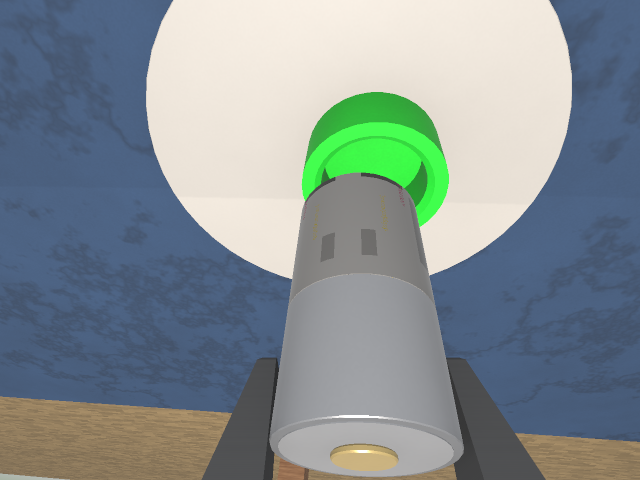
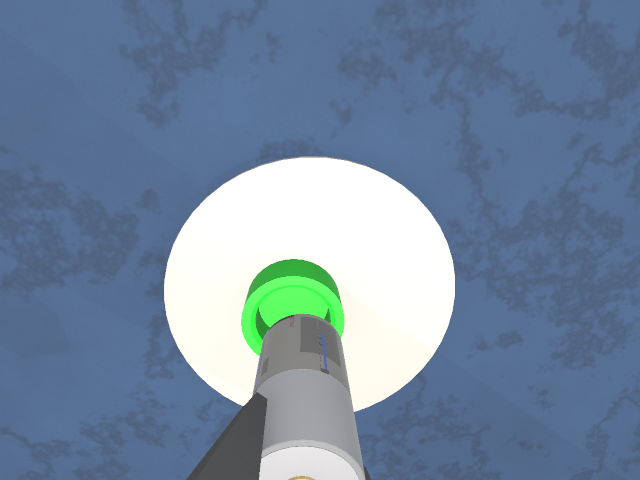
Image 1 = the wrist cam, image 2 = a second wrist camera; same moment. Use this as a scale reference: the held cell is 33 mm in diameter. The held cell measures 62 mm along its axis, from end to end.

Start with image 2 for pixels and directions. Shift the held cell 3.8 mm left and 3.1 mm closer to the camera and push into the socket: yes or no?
Yes. It's already straight, so go ahead.
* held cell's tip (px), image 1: (358, 219)
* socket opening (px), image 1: (373, 189)
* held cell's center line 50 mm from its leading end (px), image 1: (362, 390)
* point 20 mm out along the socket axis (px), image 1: (375, 233)
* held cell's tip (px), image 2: (302, 348)
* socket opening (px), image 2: (293, 323)
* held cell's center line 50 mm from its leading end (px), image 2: (301, 454)
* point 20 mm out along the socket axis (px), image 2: (292, 350)
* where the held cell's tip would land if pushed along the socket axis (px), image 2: (301, 329)
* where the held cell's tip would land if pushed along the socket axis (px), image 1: (358, 189)

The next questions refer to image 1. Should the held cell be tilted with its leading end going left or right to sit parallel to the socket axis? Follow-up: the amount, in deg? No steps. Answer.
right, 1°
